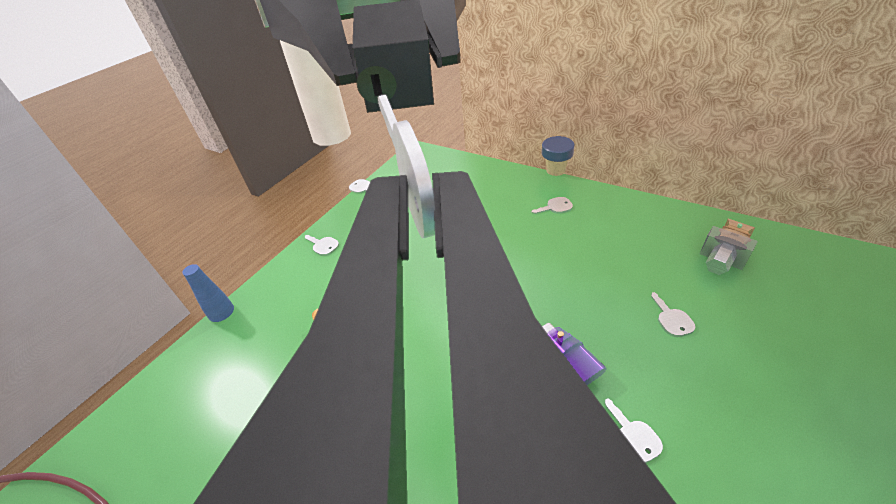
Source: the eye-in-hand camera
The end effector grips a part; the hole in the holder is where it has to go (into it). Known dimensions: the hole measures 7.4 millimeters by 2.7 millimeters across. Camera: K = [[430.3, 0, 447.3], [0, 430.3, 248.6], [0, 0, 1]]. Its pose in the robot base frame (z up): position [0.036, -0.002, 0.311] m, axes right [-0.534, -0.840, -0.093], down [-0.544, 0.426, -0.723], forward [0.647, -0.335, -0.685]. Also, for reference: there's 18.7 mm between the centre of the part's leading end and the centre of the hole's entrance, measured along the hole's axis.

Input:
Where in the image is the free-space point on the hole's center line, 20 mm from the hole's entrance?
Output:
(378, 119)
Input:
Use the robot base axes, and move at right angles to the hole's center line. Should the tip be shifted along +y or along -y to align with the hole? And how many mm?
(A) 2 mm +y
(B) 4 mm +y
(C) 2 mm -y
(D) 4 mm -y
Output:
A
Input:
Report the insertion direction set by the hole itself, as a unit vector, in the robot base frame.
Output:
[0.90, -0.43, 0.11]
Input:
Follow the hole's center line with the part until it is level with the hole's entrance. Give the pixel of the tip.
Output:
(379, 68)
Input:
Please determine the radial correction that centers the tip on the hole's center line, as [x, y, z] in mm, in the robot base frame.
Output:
[1.4, 1.6, -5.2]
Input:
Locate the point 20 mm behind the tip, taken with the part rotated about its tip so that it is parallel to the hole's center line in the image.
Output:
(383, 140)
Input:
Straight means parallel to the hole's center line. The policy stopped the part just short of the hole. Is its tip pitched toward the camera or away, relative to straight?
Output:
Its tip is pitched toward the camera.
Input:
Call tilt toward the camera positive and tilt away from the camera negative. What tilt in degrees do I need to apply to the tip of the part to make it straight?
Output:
-4°
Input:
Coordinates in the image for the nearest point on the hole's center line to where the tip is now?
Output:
(378, 117)
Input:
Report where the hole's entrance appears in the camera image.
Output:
(376, 85)
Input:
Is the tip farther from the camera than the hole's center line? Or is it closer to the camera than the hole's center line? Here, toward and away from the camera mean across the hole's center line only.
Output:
closer
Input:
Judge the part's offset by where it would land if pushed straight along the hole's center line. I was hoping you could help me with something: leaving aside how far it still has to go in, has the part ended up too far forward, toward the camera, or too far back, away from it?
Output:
forward
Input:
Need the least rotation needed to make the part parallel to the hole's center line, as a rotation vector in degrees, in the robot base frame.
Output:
[3, 4, -11]
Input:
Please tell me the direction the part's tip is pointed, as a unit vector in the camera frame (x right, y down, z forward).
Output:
[-0.31, -0.76, 0.56]
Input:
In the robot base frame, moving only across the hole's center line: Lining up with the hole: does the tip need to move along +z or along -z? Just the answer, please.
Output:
-z
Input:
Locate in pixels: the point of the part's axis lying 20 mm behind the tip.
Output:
(399, 143)
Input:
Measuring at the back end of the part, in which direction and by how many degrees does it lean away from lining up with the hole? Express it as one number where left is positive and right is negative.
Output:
-11°
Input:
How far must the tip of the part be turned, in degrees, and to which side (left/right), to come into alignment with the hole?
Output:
11 degrees, right
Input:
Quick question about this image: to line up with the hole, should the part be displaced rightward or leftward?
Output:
It should be displaced leftward.
